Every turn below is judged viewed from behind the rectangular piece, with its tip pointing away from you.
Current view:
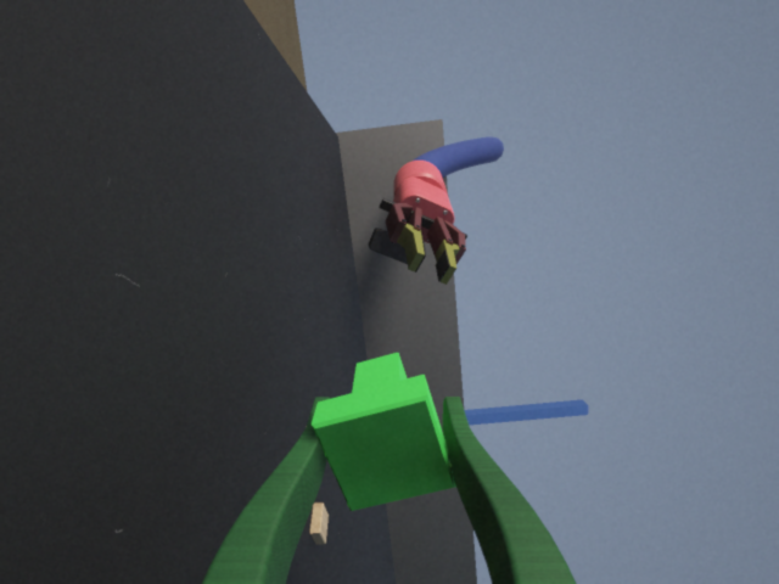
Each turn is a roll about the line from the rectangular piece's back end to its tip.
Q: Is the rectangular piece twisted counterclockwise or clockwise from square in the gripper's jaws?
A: Counterclockwise
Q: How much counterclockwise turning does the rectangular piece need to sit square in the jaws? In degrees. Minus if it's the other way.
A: -17
